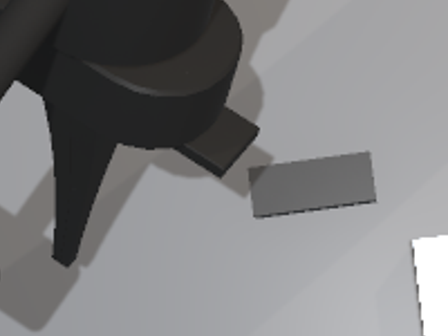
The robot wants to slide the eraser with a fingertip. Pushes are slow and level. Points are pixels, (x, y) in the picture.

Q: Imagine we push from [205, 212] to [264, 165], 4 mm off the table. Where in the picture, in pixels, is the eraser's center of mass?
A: [312, 185]

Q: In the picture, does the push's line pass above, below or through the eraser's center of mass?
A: Above it

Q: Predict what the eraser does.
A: It slides, and turns clockwise by about 20° (seen from above).
